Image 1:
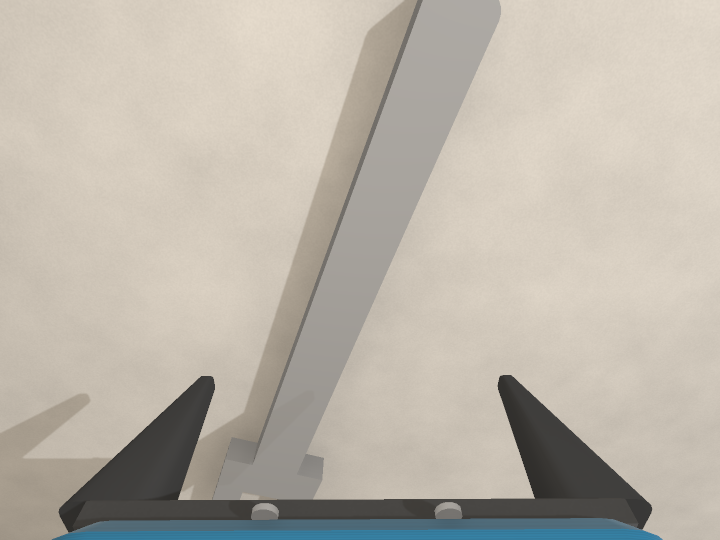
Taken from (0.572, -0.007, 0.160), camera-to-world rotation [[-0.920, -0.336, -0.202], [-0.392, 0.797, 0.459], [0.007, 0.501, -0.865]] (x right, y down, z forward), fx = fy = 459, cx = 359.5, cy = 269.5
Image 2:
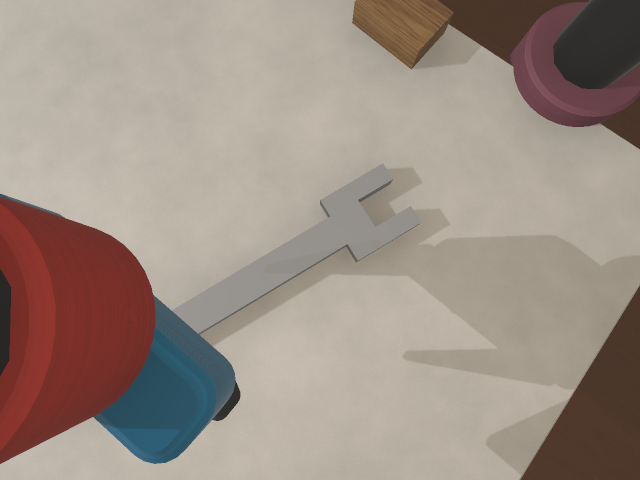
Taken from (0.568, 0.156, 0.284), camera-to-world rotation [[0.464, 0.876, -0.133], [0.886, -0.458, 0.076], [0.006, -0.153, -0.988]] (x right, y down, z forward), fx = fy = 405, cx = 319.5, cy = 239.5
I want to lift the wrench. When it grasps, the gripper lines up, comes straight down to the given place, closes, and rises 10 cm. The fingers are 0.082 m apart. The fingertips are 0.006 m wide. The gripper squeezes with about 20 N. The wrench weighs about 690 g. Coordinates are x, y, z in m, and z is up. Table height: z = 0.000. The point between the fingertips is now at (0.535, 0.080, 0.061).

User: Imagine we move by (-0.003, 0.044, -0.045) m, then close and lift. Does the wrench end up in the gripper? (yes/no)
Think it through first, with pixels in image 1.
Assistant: Open fingertips: (224, 378) and (420, 378)
Their height above the table: 0.016 m
Way in: clear.
Between the pads: nothing. They close 0.003 m short of it.
Answer: no

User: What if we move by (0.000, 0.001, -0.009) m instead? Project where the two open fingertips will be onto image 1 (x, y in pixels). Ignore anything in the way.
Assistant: (222, 361) and (489, 361)

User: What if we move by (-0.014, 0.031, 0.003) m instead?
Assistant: (230, 468) and (486, 467)

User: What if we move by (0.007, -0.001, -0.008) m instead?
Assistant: (200, 353) and (475, 353)
